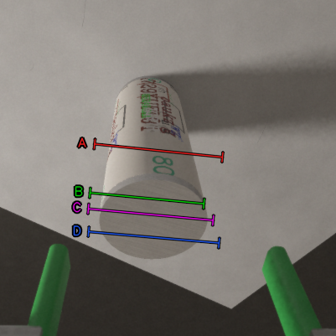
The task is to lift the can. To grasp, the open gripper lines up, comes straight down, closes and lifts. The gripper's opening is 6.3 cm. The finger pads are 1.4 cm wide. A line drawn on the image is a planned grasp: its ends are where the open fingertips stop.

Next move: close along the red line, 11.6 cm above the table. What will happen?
It slips out as the fingers close.
